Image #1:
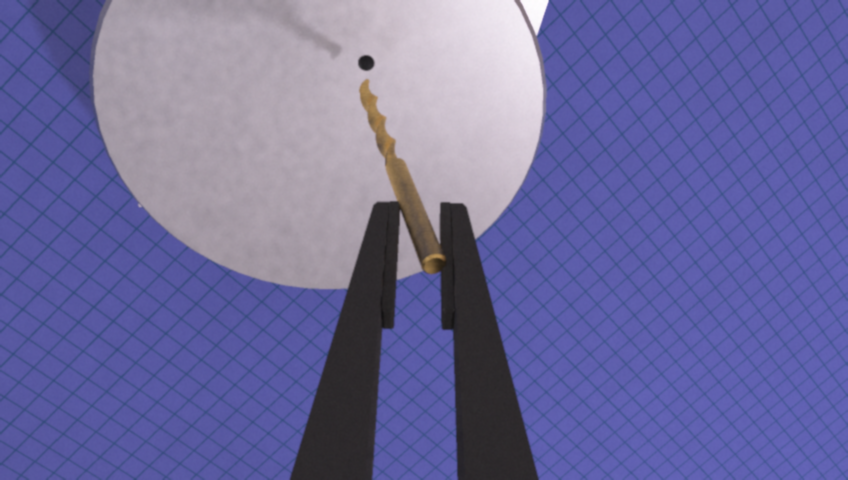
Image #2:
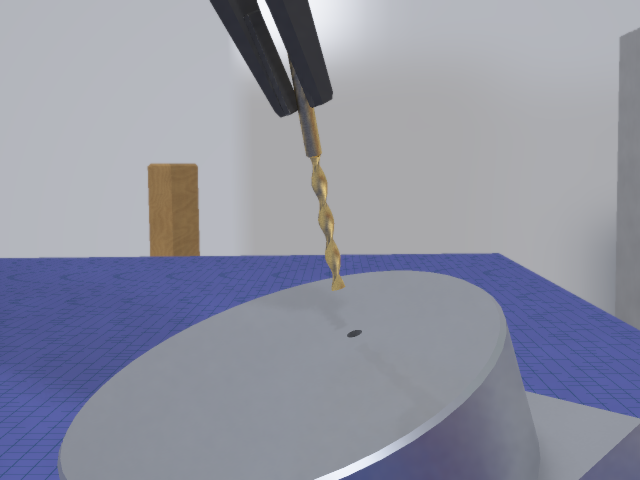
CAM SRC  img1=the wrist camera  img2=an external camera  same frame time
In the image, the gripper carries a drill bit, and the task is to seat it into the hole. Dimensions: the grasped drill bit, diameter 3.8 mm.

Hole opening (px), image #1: [366, 63]
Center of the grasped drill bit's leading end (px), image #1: [364, 86]
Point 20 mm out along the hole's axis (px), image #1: [368, 102]
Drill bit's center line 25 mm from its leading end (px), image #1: [385, 139]
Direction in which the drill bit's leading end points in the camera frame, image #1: [-0.23, -0.61, 0.76]
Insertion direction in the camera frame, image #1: [-0.10, -0.65, 0.76]
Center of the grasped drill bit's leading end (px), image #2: [338, 288]
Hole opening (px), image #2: [354, 333]
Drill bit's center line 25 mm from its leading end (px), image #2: [321, 195]
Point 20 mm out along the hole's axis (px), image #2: [331, 262]
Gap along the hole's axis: 12.7 mm
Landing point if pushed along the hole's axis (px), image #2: [352, 332]
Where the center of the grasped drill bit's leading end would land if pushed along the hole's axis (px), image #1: [362, 61]
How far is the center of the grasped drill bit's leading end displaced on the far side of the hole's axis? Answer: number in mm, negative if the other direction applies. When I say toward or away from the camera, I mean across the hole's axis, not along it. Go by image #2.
+0.7
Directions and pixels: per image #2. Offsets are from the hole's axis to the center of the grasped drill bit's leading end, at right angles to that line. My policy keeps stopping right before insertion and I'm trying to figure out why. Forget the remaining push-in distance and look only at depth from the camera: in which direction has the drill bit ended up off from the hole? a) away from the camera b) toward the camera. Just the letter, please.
a
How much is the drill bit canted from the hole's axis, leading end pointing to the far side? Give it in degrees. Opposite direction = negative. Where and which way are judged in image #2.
+4
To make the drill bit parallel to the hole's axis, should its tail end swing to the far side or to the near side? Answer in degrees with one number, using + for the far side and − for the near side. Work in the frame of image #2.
+4
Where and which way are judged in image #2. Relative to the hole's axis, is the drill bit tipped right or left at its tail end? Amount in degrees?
Right, 7°
